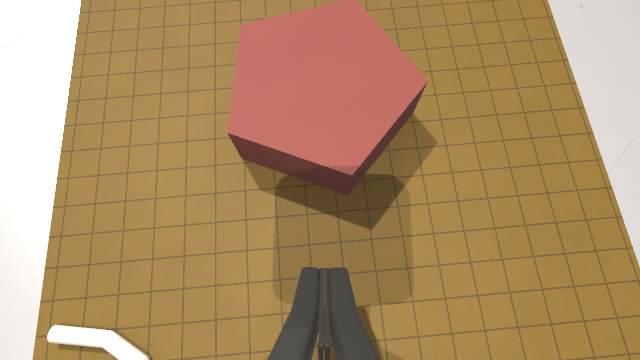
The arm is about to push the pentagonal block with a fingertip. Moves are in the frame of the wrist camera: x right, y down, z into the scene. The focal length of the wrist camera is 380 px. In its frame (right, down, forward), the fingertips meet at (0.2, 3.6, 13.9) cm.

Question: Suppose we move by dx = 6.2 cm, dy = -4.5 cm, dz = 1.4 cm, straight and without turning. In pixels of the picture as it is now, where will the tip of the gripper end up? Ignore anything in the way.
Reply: (477, 159)

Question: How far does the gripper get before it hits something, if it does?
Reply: All the way
